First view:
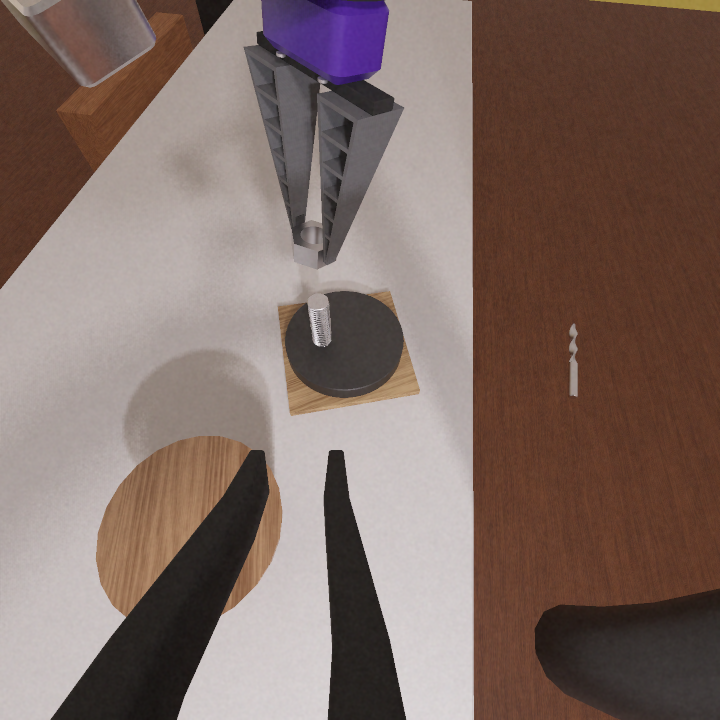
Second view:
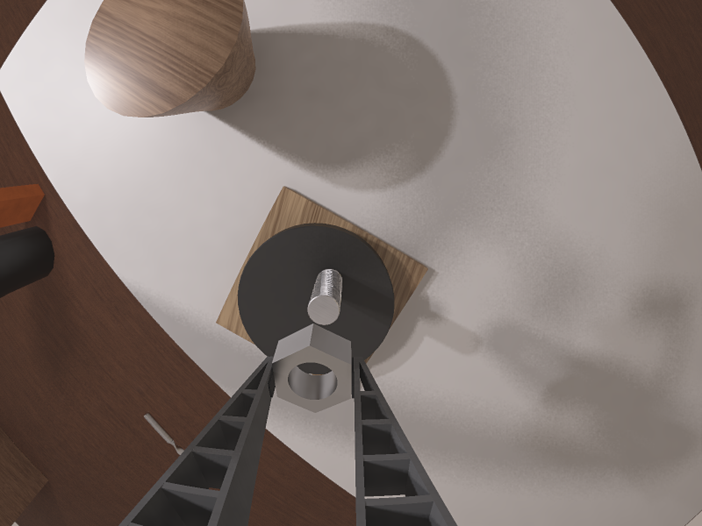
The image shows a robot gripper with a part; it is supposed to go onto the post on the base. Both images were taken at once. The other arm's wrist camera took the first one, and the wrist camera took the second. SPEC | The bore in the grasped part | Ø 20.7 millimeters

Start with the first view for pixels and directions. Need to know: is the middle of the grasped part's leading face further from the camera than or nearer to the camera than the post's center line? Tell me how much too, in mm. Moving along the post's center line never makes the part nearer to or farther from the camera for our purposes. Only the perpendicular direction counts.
1.1 mm further
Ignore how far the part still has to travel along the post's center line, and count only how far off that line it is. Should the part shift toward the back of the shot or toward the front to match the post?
Toward the front
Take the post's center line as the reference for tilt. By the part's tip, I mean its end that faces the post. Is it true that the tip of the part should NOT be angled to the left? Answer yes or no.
yes
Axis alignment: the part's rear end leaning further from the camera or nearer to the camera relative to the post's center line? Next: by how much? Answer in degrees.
5° further
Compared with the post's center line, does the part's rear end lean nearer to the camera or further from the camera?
Further
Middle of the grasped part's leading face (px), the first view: (313, 253)
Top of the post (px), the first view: (318, 301)
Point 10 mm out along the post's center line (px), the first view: (317, 294)
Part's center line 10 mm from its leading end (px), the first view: (314, 243)
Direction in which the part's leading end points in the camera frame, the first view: [-0.13, 0.58, 0.81]
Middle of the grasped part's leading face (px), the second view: (315, 357)
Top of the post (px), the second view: (323, 310)
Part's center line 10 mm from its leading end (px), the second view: (313, 371)
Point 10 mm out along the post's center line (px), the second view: (322, 317)
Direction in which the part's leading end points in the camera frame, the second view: [-0.02, -0.36, 0.93]
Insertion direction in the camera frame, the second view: [-0.01, -0.23, 0.97]
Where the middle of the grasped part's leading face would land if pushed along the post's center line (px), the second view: (324, 312)
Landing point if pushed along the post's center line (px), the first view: (318, 300)
